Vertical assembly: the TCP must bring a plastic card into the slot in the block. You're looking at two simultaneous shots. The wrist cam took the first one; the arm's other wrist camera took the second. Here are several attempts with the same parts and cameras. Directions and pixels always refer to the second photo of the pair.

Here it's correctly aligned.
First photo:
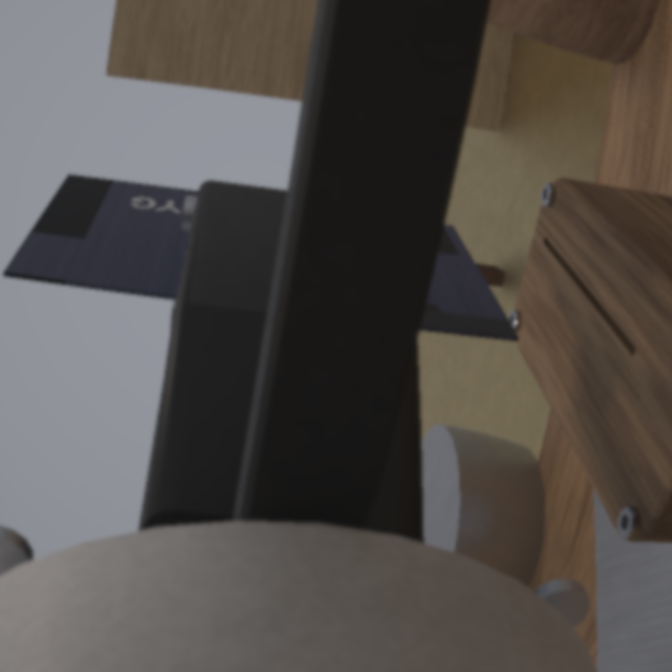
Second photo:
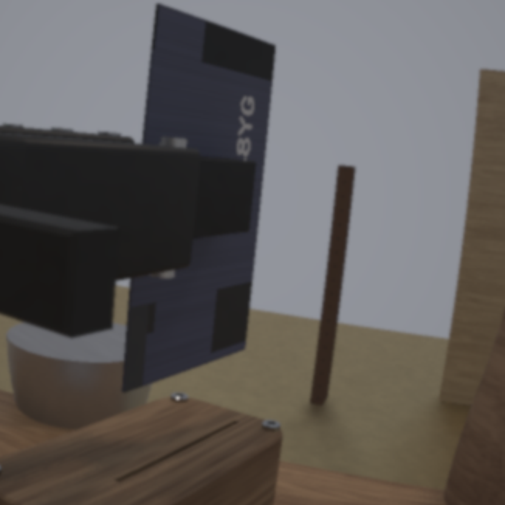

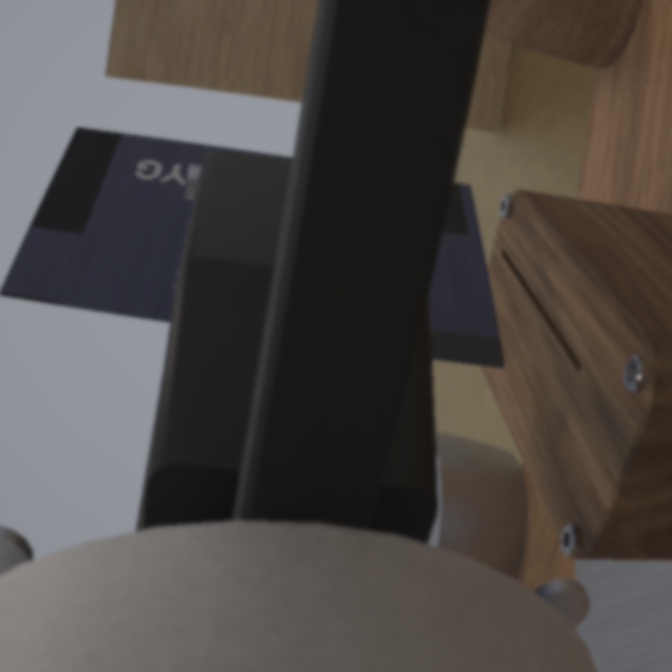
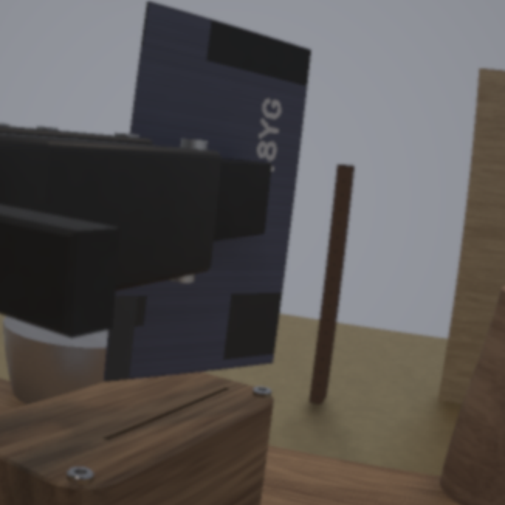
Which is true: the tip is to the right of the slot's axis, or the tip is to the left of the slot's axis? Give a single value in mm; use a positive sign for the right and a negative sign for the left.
4.8
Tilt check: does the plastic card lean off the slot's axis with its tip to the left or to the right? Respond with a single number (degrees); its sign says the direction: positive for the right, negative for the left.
-1.2
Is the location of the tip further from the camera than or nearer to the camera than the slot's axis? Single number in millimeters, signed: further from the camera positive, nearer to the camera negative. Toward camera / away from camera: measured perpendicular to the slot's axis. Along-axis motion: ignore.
-5.9

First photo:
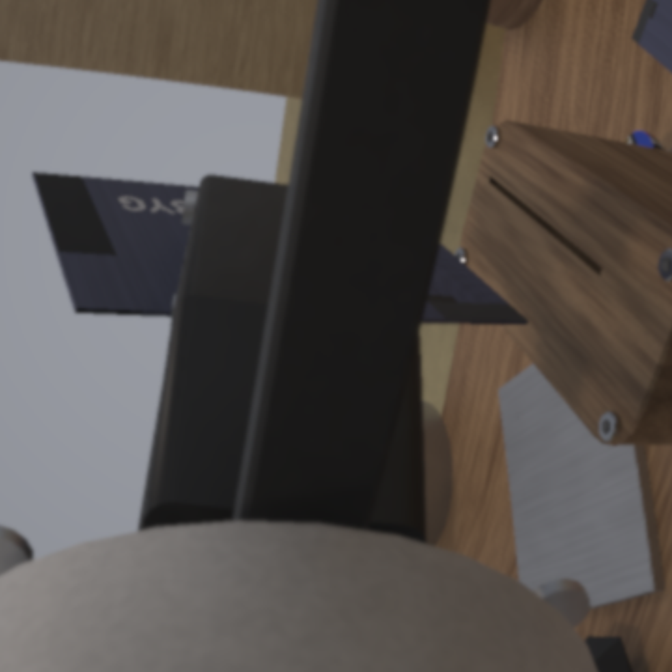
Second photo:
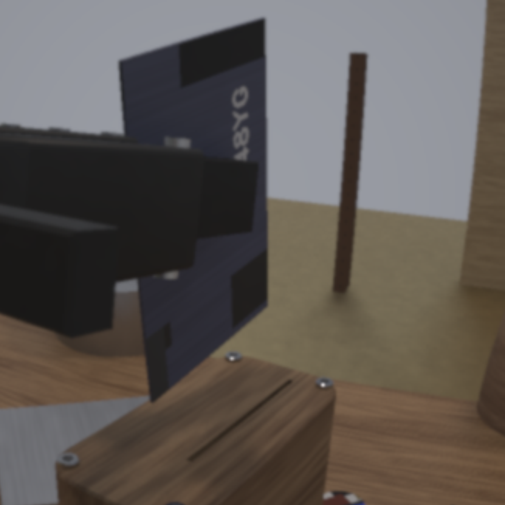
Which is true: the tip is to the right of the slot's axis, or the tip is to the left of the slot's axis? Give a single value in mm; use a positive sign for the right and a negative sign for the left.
-9.4
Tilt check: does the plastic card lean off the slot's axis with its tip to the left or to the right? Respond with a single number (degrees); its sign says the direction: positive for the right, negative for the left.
3.7
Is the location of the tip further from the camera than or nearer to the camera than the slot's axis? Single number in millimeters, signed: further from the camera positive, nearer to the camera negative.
5.7

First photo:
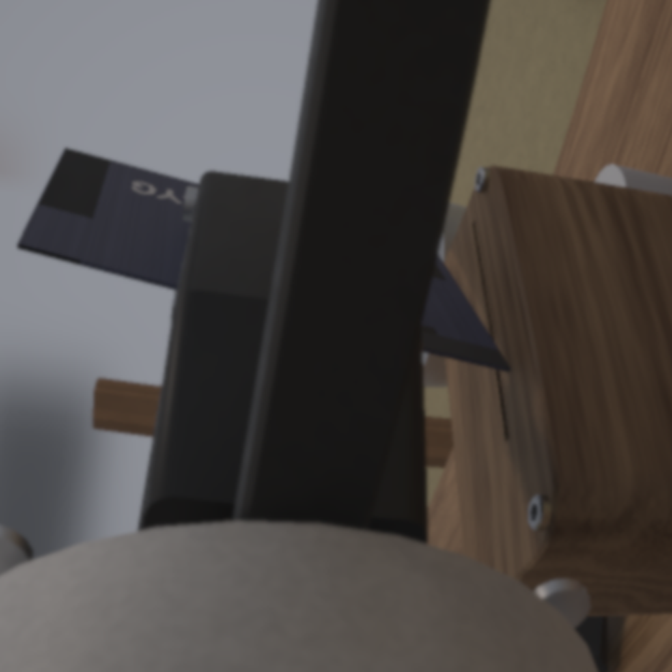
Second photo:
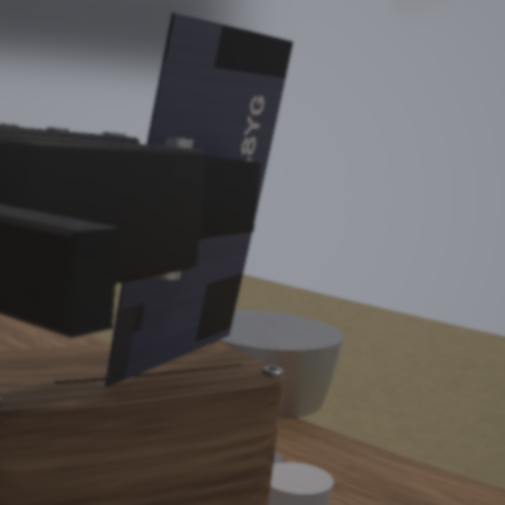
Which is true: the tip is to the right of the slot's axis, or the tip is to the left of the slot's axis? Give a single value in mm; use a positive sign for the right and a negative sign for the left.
4.3
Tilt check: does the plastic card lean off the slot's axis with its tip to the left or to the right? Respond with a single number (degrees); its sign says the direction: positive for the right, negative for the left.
-5.6
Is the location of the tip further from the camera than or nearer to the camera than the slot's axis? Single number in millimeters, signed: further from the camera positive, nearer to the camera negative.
7.2

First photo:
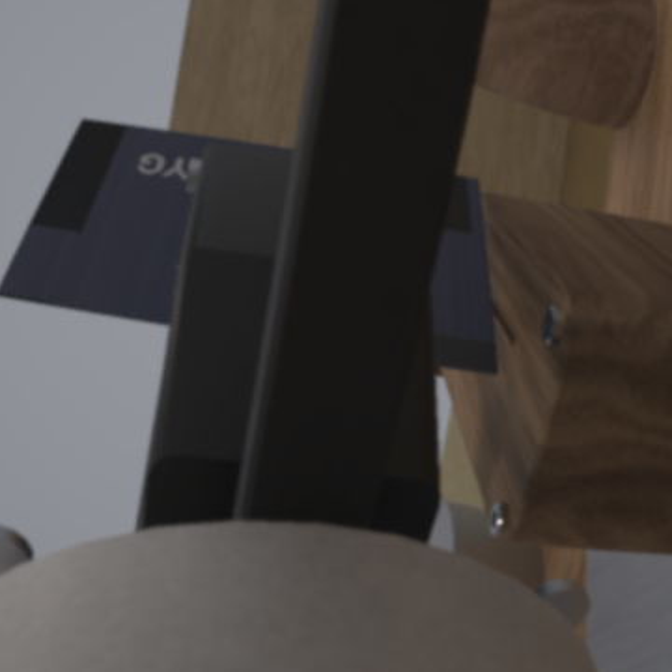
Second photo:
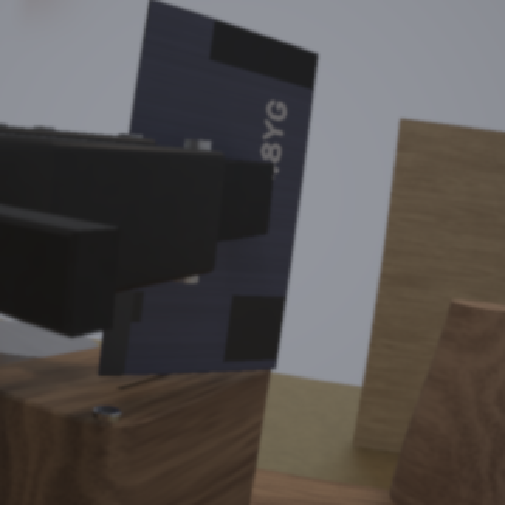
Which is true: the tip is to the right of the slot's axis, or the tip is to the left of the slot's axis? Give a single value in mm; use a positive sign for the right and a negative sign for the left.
4.3
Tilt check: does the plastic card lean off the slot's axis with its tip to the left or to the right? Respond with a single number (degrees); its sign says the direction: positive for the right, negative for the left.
0.0
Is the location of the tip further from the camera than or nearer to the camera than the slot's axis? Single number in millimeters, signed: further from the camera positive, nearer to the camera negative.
-5.4
